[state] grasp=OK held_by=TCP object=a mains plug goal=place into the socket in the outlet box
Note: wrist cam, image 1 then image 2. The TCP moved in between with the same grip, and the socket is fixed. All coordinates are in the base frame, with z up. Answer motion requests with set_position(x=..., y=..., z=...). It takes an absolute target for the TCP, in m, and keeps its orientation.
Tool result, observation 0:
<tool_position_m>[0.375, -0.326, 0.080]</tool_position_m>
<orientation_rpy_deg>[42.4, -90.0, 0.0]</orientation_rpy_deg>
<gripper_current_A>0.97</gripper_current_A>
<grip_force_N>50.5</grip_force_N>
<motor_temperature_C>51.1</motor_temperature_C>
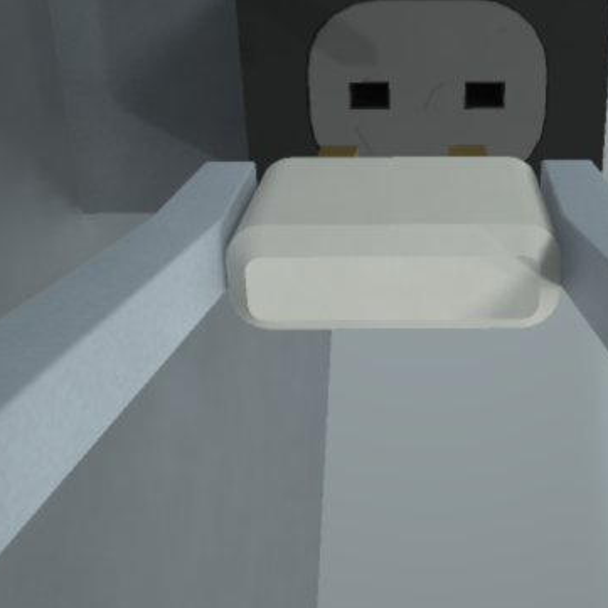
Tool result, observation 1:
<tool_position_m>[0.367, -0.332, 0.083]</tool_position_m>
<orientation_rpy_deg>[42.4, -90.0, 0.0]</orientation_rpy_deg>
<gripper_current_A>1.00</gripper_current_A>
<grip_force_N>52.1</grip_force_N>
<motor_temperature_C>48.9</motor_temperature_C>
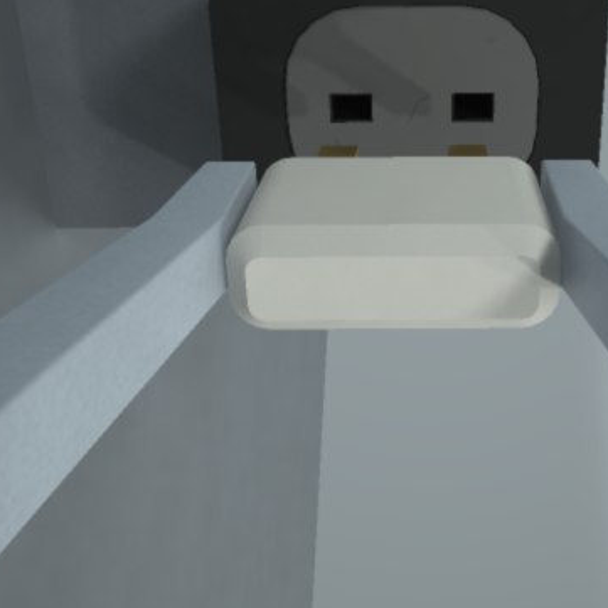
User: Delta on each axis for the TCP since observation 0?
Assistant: [-0.008, -0.006, 0.003]
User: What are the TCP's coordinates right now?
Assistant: [0.367, -0.332, 0.083]
